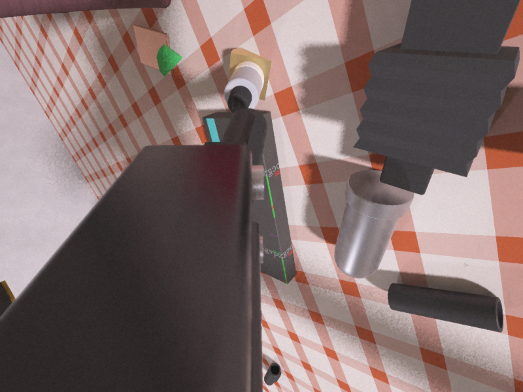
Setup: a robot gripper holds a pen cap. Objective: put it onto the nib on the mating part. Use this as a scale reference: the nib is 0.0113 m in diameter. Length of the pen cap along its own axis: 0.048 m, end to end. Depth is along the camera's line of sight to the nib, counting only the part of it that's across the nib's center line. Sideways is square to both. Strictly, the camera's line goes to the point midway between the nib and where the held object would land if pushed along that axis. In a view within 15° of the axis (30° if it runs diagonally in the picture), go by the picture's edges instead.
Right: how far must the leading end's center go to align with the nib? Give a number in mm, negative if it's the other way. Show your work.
Leading end at [248, 125], nib at [235, 110]
Gap along the axis ≈ 19.4 mm
Pushed straight on, it lands at [254, 104]
Its miss has a component of 16.3 px right
Scale that way ≈ 2.22 px/mm
Offset = 16.3 / 2.22 = 7.3 mm
Answer: -7.3
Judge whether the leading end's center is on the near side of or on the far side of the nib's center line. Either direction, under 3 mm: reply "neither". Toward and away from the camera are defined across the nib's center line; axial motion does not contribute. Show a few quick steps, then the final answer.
Leading end at [248, 125], nib at [235, 110]
Gap along the axis ≈ 19.4 mm
Pushed straight on, it lands at [254, 104]
Its miss has a component of 12.6 px to the near side
Scale that way ≈ 2.03 px/mm
Offset = 12.6 / 2.03 = 6.2 mm
Answer: Near side
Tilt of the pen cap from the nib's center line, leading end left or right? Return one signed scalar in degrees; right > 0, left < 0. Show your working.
Leading end at [248, 125]
10 mm back along its center line: [244, 139]
If it were straight, that would be at [244, 139]
The difference has a component of 0.0 px left
At about 2.71 px/mm, that's 0.0 / 2.71 = 0.0 mm
Its back end leans asin(0.0 / 10) = 0° that way
Answer: 0
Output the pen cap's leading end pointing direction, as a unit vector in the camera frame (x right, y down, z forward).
[0.11, -0.68, 0.72]
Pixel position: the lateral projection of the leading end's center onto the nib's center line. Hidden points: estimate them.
[227, 131]
